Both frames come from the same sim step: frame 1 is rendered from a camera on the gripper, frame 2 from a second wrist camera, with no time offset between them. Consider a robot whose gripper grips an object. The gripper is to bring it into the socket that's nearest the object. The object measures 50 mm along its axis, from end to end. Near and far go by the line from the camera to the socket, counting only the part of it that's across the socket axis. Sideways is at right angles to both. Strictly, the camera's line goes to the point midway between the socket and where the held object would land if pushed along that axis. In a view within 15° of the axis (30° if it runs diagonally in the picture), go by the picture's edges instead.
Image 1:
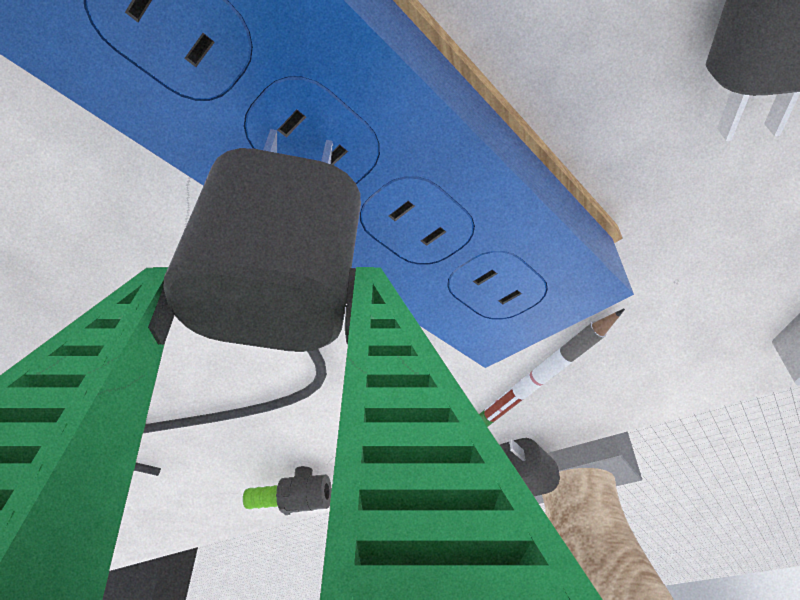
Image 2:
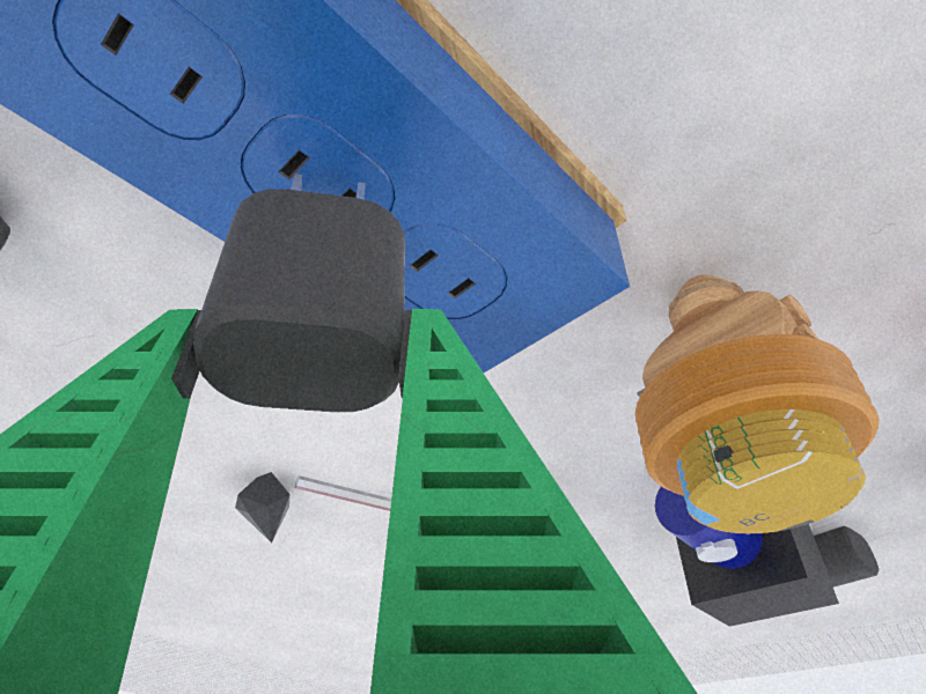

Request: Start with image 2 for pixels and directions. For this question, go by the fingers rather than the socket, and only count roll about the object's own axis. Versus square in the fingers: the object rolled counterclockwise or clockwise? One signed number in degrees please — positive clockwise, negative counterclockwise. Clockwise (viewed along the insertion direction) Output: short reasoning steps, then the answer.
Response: Across its tip, its midline runs from (295, 186) to (364, 195)
Square in the fingers, that would run from (295, 191) to (364, 189)
So it's rolled about 11° clockwise
Final answer: 11

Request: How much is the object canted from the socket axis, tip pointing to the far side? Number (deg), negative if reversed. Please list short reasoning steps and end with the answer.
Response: Tip at (330, 190)
30 mm back along its center line: (314, 285)
If it were straight, that would be at (305, 291)
The difference has a component of 7.5 px to the near side
At about 3.97 px/mm, that's 7.5 / 3.97 = 1.9 mm
Its back end leans asin(1.9 / 30) = 4° that way, so its tip points to the far side
Final answer: 4

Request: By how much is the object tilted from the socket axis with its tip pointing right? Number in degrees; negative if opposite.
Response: -2

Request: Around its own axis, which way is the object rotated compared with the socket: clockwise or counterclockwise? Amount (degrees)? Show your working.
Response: Across its tip, its midline runs from (295, 186) to (364, 195)
Matched to the socket, that would run from (301, 169) to (357, 210)
So it's rolled about 35° counterclockwise
Final answer: counterclockwise, 35 deg

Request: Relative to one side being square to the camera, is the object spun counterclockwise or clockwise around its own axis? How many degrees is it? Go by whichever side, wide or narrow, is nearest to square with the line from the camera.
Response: counterclockwise, 6 deg
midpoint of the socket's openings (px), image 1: (313, 140)
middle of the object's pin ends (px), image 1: (301, 145)
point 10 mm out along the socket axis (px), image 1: (308, 165)
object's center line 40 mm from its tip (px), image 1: (265, 274)
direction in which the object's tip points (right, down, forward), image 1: [0.05, -0.78, 0.62]
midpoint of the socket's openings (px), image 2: (319, 184)
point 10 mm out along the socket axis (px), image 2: (311, 213)
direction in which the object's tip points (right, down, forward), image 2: [-0.05, -0.73, 0.69]
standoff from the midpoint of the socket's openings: 2.1 mm
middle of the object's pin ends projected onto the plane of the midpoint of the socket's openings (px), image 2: (331, 184)
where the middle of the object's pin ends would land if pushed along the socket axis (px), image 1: (302, 140)
